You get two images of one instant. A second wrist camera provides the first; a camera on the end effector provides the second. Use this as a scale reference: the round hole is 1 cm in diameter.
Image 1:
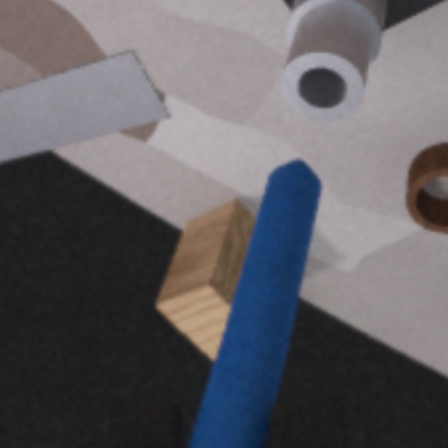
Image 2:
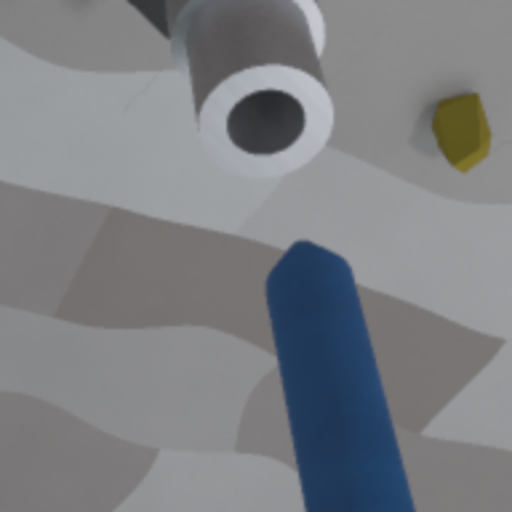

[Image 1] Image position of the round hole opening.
(322, 88)
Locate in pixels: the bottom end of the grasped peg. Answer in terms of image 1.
(299, 165)
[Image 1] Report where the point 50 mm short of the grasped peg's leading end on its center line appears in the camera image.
(244, 381)
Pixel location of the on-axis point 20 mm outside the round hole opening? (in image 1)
(308, 148)
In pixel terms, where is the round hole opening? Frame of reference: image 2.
(266, 122)
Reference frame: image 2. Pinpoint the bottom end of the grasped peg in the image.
(301, 249)
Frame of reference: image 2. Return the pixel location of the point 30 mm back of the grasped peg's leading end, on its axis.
(347, 454)
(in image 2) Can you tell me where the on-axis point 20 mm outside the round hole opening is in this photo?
(288, 222)
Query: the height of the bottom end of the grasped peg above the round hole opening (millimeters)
25.1 mm
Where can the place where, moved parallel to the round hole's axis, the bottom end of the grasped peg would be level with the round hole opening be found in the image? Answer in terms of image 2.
(273, 121)
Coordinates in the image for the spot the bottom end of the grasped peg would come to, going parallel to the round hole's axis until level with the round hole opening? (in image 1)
(318, 87)
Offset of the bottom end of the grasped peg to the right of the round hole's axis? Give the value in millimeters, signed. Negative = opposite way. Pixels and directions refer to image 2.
+0.8
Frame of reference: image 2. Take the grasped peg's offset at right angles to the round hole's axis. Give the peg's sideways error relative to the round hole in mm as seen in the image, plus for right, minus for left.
+0.8 mm
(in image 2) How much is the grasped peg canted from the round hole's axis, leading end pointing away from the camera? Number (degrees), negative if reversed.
0
